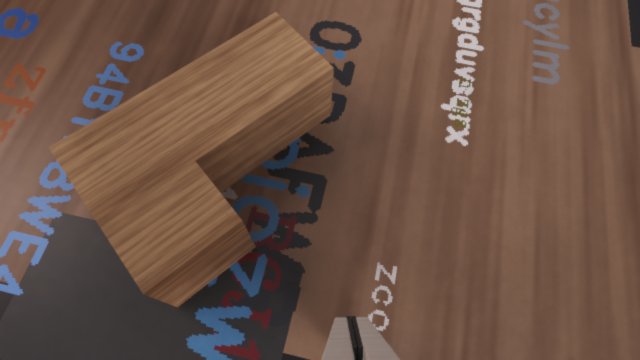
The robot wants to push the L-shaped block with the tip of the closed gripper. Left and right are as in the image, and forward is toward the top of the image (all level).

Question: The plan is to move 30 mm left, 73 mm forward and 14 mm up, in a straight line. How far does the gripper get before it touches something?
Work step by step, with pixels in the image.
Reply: Path of the gripper's tip: (351, 338) to (250, 80)
Height above the table: 6 mm to 20 mm
After 58 mm, a finger hits the L-shaped block at (261, 125).
Answer: About 58 mm

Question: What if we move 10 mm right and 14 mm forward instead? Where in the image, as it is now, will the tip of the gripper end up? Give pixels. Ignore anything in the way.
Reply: (385, 283)

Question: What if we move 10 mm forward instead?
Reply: (349, 299)
